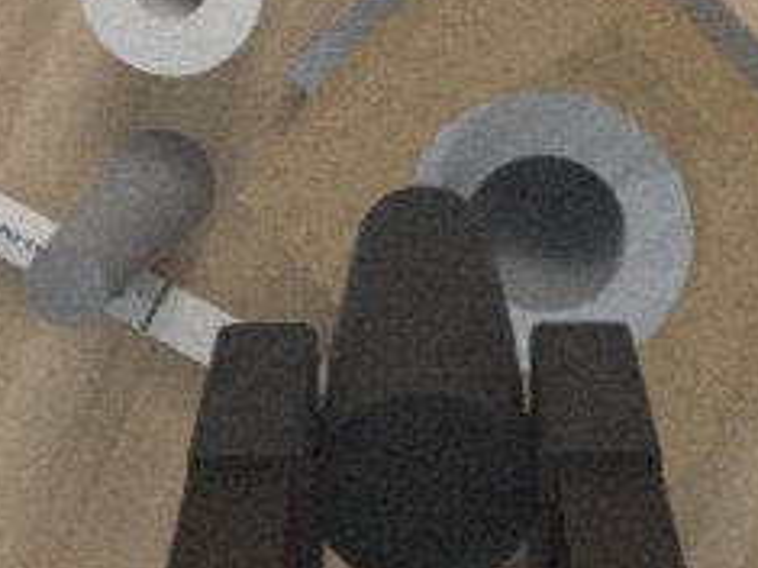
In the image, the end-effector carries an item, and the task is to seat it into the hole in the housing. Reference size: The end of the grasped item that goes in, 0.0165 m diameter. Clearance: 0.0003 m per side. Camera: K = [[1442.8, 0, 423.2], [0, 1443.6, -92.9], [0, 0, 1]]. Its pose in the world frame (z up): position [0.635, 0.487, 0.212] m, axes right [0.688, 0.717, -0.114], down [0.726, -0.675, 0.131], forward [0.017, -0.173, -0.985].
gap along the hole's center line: 6 mm
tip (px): [423, 246]
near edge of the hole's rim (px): [561, 157]
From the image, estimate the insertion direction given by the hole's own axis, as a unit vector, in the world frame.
[0.00, 0.00, -1.00]
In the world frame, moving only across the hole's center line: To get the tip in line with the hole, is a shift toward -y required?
no
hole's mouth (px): [545, 234]
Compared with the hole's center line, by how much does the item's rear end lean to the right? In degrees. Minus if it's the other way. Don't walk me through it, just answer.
+8
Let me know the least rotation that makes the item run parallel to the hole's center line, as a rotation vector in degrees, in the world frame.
[-1, -10, 0]
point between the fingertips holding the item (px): [424, 445]
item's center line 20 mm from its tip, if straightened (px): [397, 329]
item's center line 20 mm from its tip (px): [423, 357]
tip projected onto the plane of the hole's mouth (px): [429, 226]
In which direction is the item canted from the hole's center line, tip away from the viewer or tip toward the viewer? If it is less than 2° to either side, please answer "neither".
toward
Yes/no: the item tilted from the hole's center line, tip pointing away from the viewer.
no
